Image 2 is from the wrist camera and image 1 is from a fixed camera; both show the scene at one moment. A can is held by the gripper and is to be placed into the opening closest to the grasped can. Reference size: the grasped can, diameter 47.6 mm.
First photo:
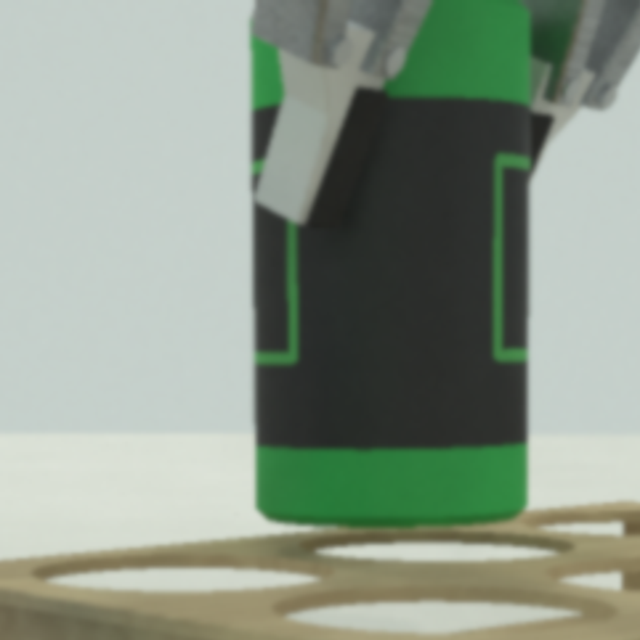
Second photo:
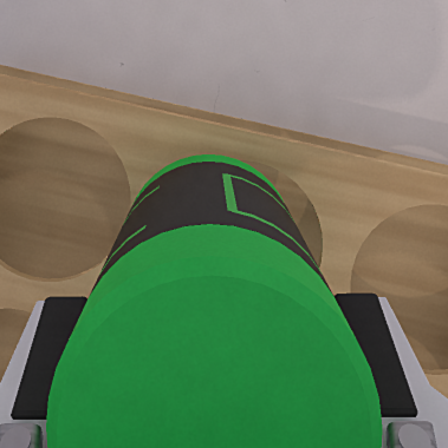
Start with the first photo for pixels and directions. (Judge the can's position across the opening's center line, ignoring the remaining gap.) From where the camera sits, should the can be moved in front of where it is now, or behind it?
behind
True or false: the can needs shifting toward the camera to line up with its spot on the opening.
False
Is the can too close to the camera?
Yes.
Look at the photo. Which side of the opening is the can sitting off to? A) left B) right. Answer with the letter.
A
